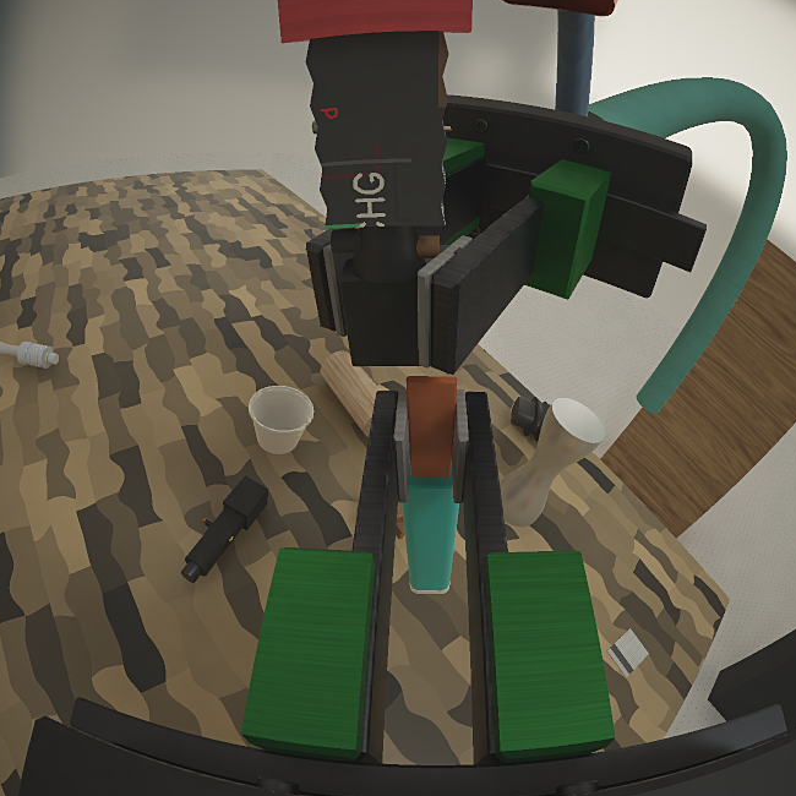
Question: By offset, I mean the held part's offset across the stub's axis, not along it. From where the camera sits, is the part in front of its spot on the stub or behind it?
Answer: behind
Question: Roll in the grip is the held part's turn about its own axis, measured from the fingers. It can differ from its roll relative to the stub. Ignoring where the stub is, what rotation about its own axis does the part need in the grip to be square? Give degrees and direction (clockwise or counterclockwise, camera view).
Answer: 29.0° clockwise
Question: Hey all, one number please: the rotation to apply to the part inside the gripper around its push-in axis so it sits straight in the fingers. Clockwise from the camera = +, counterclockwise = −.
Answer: 29.0°
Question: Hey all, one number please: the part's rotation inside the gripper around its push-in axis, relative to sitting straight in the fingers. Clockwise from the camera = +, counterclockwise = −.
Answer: -29.0°
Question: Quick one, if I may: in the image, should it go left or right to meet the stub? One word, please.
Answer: right
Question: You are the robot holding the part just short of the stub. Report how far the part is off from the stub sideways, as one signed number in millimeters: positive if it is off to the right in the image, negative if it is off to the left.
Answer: -8.1 mm
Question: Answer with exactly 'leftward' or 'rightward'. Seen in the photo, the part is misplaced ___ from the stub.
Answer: leftward
